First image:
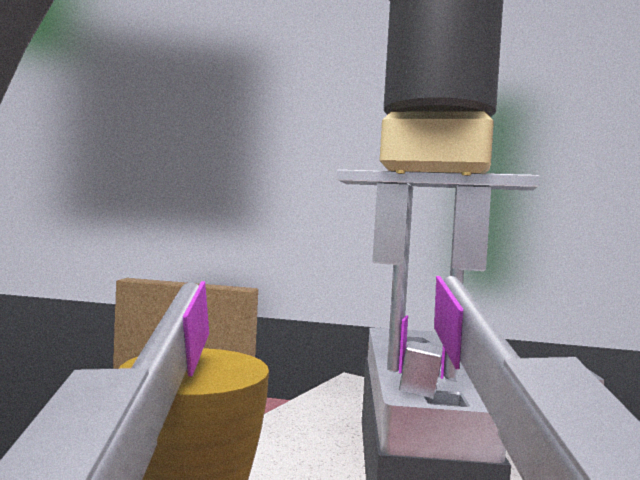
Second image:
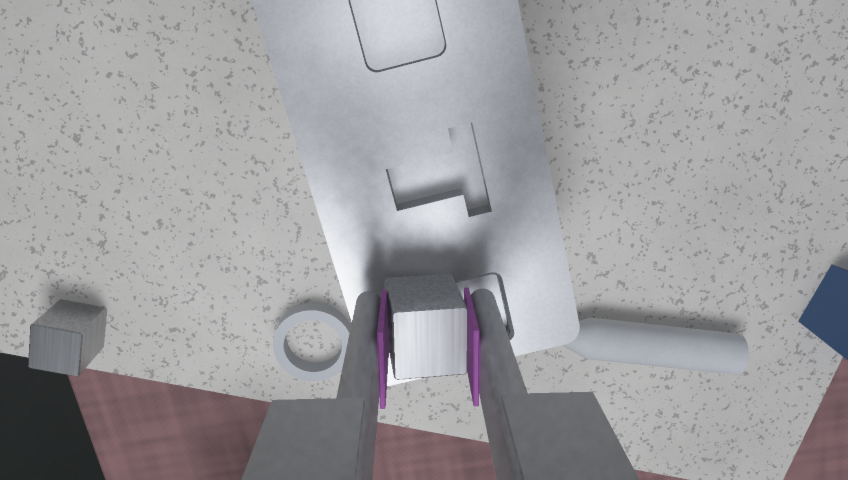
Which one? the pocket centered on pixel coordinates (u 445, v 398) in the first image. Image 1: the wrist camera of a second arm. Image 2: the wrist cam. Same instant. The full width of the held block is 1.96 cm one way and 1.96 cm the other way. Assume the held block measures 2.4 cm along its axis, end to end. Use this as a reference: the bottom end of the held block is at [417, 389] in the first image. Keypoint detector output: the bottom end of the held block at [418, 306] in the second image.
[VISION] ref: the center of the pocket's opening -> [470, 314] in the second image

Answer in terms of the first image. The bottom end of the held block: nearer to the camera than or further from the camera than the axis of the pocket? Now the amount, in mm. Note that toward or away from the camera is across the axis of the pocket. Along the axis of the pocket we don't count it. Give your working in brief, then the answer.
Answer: The first image: leading end at [417, 389], pocket at [445, 398]
The second image: leading end at [418, 306], pocket at [470, 314]
Let g be the gap along the axis, d the offset away from the first image's camera, and s the offset to the right in the first image
s ≈ -14.7 mm
In the first image it looks 2.4 mm out along the axis: 0.95 g + 0.32 d + 0.01 s = 2.4
In the second image it looks -5.5 mm out along the axis: 0.44 g - 0.89 d + 0.15 s = -5.5
Solving: g = 1.2 mm, d = 4.3 mm
So: further, 4.3 mm

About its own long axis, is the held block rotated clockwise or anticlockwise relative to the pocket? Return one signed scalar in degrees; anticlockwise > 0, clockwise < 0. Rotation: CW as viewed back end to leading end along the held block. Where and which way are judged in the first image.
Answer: -13

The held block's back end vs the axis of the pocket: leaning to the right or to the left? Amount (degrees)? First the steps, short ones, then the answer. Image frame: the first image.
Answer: Leading end at [417, 389]
20 mm back along its center line: [424, 354]
If it were straight, that would be at [420, 354]
The difference has a component of 3.7 px to the right
At about 1.85 px/mm, that's 3.7 / 1.85 = 2.0 mm
Its back end leans asin(2.0 / 20) = 6° that way, so its leading end points to the left
So: right, 6°

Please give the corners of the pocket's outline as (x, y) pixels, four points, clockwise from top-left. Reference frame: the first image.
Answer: [422, 390], [460, 392], [468, 406], [428, 403]

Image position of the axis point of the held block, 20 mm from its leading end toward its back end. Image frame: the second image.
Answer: [428, 337]

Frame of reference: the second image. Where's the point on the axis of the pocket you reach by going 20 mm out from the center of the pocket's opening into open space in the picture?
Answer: [477, 347]

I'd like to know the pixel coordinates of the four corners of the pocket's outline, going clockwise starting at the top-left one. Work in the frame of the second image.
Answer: [427, 291], [497, 274], [512, 337], [443, 353]

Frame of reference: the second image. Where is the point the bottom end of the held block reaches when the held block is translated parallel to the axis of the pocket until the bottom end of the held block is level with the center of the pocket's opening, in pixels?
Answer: [418, 305]

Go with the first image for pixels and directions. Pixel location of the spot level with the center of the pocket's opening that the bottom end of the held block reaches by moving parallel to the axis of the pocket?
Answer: [417, 391]

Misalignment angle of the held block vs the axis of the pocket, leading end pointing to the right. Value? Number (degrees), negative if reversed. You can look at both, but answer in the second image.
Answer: -6

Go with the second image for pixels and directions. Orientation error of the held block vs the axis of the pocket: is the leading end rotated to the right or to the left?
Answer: left
